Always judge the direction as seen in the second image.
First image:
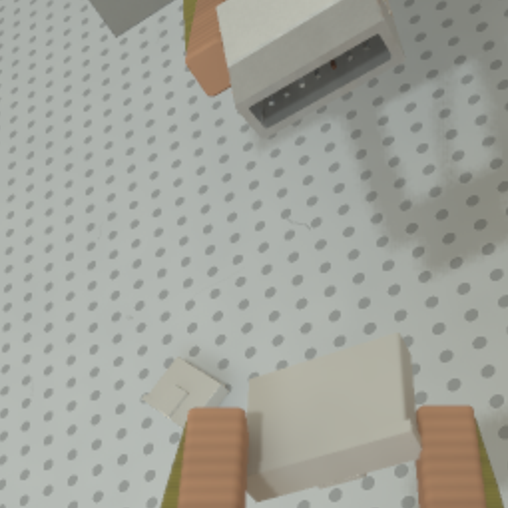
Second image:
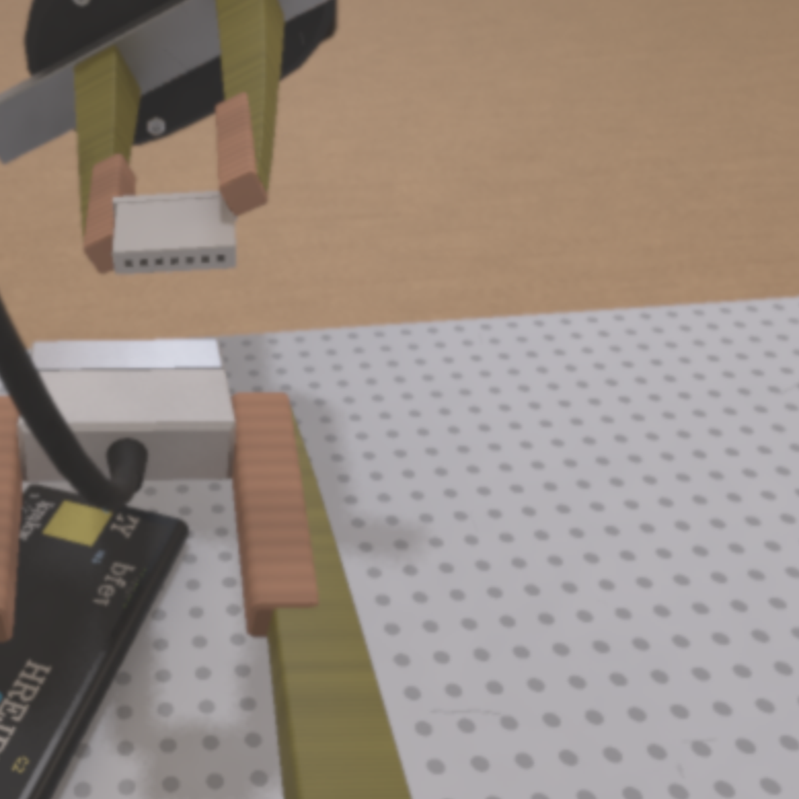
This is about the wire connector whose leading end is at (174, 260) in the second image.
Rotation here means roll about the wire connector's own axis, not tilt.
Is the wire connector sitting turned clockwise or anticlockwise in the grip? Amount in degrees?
clockwise, 23.5°

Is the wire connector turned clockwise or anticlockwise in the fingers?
clockwise

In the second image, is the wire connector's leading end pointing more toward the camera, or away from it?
toward
